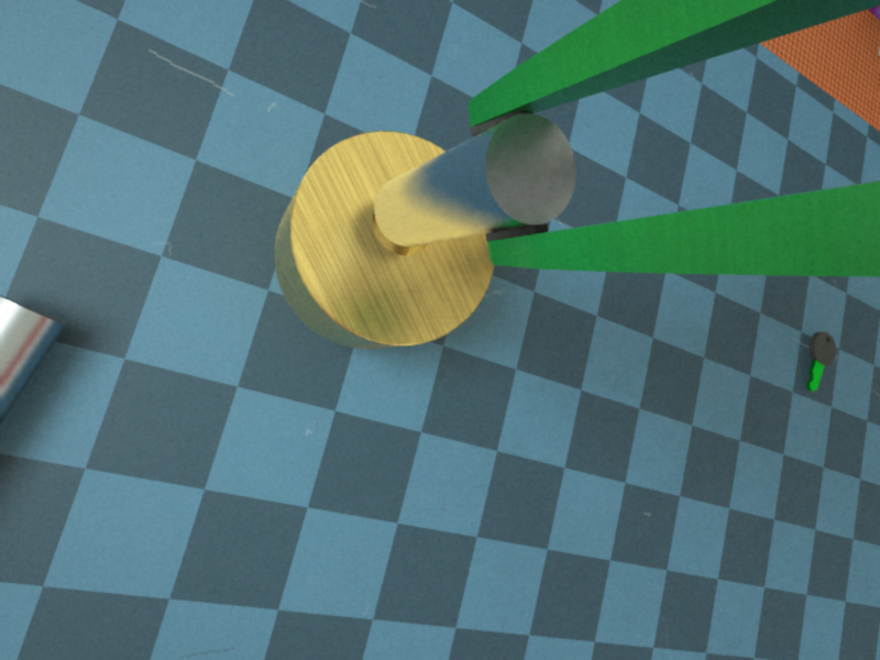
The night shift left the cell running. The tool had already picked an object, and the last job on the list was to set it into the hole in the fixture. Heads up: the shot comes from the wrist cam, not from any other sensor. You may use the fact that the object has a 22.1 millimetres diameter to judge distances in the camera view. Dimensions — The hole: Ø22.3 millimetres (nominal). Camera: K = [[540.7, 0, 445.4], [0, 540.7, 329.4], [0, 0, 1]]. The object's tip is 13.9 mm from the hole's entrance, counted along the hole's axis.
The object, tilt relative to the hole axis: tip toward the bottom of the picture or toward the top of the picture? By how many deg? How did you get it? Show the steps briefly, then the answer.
Tip at (407, 211)
50 mm back along its center line: (483, 186)
If it were straight, that would be at (478, 158)
The difference has a component of 26.5 px toward the bottom of the picture
At about 4.13 px/mm, that's 26.5 / 4.13 = 6.4 mm
Its tail end leans asin(6.4 / 50) = 7° that way, so its tip points toward the top of the picture
Final answer: 7° up
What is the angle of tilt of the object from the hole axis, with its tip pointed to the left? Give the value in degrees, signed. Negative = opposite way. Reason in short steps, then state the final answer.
Tip at (407, 211)
50 mm back along its center line: (483, 186)
If it were straight, that would be at (478, 158)
The difference has a component of 5.5 px to the right
At about 3.79 px/mm, that's 5.5 / 3.79 = 1.5 mm
Its tail end leans asin(1.5 / 50) = 2° that way, so its tip points to the left
Final answer: 2
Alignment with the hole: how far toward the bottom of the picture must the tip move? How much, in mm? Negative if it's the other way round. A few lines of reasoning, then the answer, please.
Tip at (407, 211), hole at (403, 223)
Gap along the axis ≈ 13.9 mm
Pushed straight in, it lands at (393, 222)
Its miss has a component of 0.6 px toward the top of the picture
Scale that way ≈ 2.85 px/mm
Offset = 0.6 / 2.85 = 0.2 mm
Final answer: 0.2
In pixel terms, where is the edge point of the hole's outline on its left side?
(372, 220)
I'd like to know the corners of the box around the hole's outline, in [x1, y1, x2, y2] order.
[372, 192, 433, 255]
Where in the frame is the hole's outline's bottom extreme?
(403, 255)
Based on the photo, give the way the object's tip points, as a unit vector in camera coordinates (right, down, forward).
[-0.43, -0.07, 0.90]
